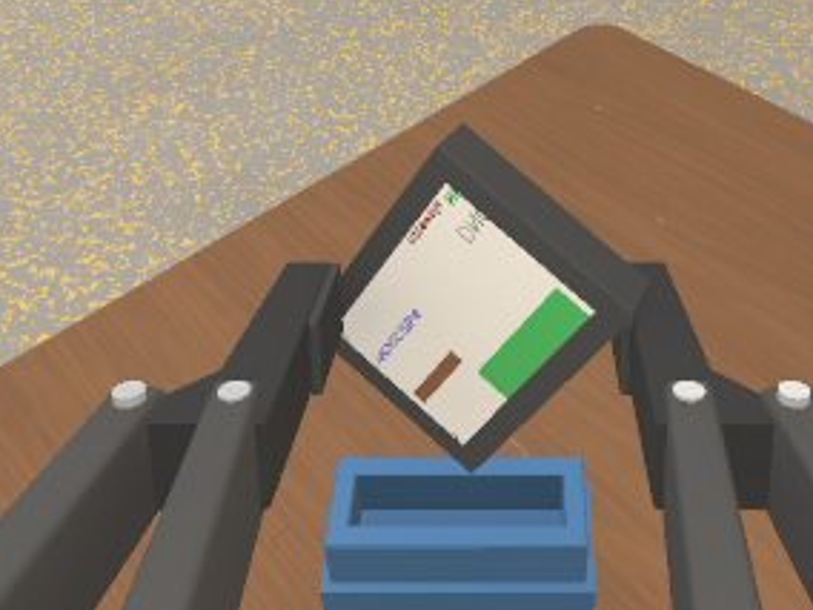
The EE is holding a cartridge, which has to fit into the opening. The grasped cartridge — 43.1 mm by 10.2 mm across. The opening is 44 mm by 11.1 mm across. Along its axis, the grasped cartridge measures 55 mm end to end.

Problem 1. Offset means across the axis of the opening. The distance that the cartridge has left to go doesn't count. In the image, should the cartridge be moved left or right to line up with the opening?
Right

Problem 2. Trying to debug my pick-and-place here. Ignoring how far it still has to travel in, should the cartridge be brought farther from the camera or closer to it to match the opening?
Closer

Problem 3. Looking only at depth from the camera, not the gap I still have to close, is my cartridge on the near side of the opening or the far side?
It's on the far side.

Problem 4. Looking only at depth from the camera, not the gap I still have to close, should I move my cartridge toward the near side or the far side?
Toward the near side.

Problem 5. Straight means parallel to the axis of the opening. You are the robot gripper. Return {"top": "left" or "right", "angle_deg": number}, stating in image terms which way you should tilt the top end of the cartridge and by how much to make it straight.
{"top": "left", "angle_deg": 30}

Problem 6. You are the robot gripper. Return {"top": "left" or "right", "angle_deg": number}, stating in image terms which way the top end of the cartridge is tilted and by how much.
{"top": "right", "angle_deg": 30}

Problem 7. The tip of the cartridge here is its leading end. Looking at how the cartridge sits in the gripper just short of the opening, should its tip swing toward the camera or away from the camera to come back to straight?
Its tip should swing 7° toward the camera.

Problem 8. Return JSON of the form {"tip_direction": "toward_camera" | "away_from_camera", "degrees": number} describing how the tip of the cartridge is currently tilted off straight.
{"tip_direction": "away_from_camera", "degrees": 7}

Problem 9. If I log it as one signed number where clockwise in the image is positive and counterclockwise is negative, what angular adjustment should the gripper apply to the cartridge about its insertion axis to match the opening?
-27°

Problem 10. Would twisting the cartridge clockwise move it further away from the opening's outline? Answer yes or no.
Yes

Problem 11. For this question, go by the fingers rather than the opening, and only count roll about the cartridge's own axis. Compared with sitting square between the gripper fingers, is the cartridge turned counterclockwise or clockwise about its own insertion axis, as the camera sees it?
Clockwise

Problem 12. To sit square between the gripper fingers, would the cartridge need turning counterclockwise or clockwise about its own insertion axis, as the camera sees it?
Counterclockwise

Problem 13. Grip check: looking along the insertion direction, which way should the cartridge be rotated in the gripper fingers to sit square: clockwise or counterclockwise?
Counterclockwise
